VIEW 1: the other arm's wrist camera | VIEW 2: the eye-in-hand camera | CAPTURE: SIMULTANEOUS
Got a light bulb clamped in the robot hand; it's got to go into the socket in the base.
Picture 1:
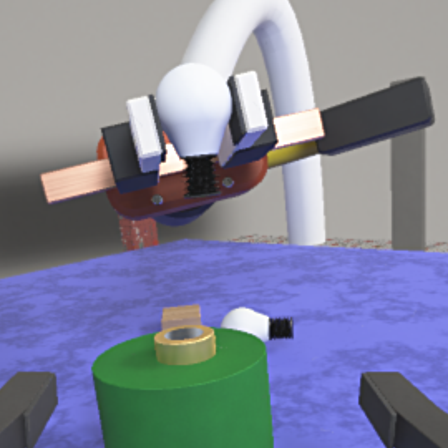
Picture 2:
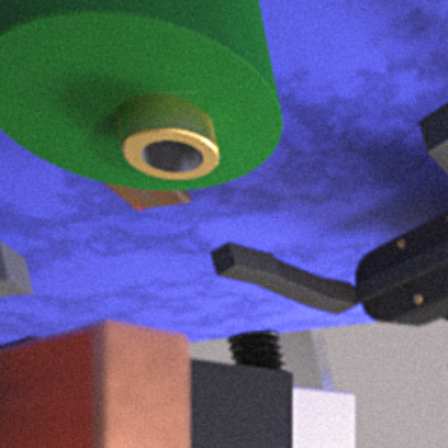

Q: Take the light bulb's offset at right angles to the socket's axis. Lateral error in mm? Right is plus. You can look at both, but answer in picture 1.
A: 12 mm
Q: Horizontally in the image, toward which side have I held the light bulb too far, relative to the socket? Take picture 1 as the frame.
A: The right.
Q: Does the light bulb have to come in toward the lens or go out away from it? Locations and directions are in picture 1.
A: out
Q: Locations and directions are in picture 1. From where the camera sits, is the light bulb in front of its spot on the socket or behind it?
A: in front
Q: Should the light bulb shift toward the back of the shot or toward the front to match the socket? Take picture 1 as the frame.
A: Toward the back
